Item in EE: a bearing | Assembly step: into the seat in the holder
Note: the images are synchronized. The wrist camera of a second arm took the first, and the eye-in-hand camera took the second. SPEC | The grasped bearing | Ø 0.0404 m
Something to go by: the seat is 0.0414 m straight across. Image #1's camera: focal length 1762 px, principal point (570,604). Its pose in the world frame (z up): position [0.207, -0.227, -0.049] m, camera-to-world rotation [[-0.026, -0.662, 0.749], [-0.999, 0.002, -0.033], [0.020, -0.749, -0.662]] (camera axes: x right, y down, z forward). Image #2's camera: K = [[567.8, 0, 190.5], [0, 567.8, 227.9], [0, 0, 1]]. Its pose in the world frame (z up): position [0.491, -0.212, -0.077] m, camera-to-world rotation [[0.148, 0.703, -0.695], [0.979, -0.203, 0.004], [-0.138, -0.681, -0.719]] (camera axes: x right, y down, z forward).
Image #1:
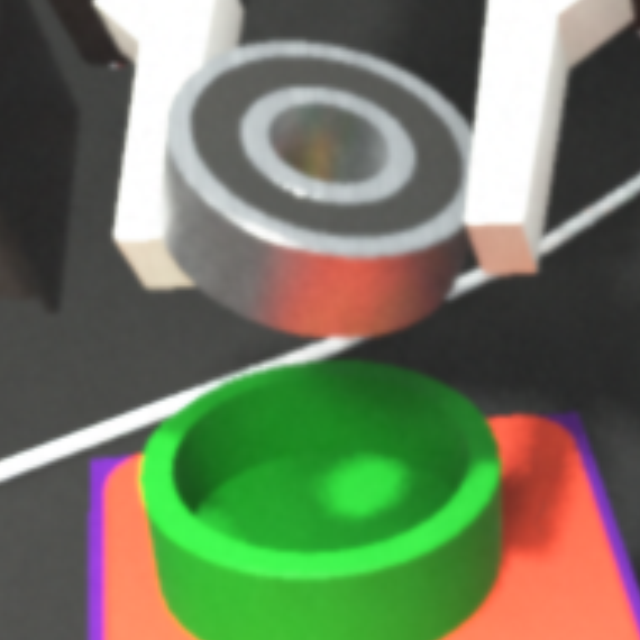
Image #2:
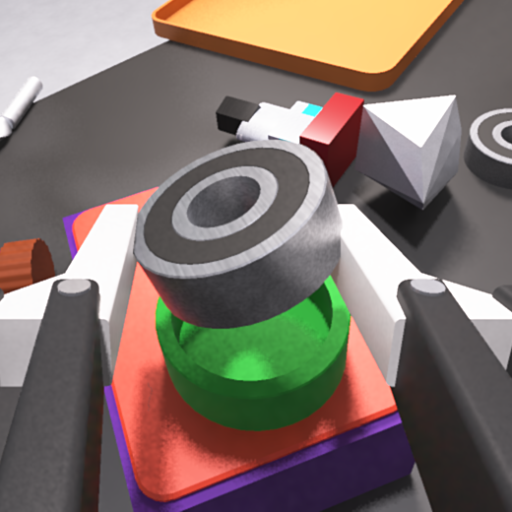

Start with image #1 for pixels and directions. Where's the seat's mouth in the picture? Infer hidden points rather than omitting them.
(321,458)
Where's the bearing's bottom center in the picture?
(312,226)
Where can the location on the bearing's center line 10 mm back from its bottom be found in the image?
(324,167)
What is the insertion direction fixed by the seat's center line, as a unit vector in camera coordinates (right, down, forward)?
[-0.02, 0.75, 0.66]
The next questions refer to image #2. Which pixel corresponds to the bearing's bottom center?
(247,251)
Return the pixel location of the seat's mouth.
(250,307)
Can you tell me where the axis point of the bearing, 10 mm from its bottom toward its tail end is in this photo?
(230,215)
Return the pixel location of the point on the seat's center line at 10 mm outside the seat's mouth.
(247,283)
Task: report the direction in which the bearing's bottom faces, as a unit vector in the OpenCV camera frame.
[0.39, 0.73, 0.56]
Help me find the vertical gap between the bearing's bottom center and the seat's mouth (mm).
32 mm
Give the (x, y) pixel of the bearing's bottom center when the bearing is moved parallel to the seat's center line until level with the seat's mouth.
(255,334)
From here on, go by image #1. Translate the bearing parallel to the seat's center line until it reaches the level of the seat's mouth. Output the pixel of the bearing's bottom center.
(329,423)
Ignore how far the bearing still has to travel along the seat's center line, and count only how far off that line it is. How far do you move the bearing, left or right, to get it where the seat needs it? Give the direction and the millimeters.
2 mm left
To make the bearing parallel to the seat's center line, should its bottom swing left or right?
Right
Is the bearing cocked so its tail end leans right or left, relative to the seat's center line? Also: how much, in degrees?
Right, 12°
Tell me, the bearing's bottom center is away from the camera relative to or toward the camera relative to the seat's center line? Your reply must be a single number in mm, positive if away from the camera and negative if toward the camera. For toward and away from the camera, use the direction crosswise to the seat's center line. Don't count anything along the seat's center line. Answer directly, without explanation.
8
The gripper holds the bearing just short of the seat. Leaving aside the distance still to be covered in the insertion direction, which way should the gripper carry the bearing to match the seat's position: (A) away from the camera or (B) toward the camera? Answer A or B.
B
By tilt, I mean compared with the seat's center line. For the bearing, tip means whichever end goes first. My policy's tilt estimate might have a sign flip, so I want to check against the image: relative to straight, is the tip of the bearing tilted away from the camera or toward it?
The tip is tilted away from the camera.
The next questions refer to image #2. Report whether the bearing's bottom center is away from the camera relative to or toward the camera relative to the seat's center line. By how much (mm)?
Toward, 8 mm
